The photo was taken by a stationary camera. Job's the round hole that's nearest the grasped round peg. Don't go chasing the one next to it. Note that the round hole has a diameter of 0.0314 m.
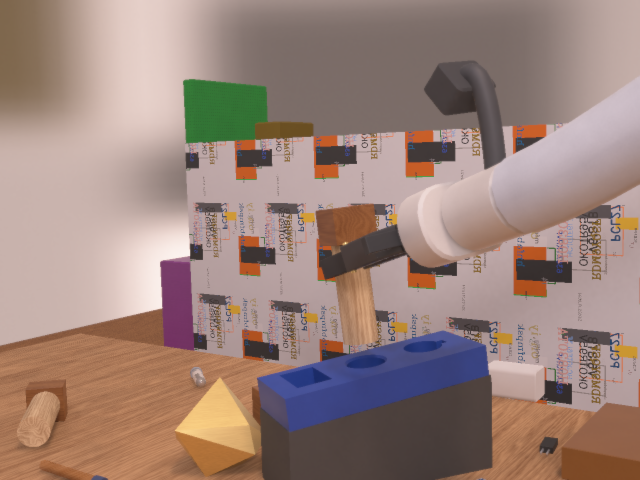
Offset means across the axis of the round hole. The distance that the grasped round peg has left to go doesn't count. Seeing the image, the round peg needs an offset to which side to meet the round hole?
The right

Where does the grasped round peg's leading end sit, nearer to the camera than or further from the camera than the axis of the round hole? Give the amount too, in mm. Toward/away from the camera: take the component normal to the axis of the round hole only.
Hard to tell from this view: somewhere between 1.0 mm nearer and 11.0 mm further. I'd look again from closer, or from another side.

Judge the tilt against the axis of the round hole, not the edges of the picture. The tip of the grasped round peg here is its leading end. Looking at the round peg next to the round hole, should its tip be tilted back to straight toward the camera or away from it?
Its tip should be tilted back away from the camera.
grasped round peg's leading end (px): (361, 341)
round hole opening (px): (365, 361)
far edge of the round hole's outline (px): (365, 355)
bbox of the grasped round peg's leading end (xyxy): [343, 337, 378, 345]
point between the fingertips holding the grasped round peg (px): (347, 263)
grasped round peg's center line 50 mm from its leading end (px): (353, 280)
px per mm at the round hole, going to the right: 1.2
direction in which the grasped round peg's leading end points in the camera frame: [0.13, 0.99, 0.04]

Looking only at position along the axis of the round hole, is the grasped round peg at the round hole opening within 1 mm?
no
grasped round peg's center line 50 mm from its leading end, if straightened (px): (353, 281)
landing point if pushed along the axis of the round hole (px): (363, 359)
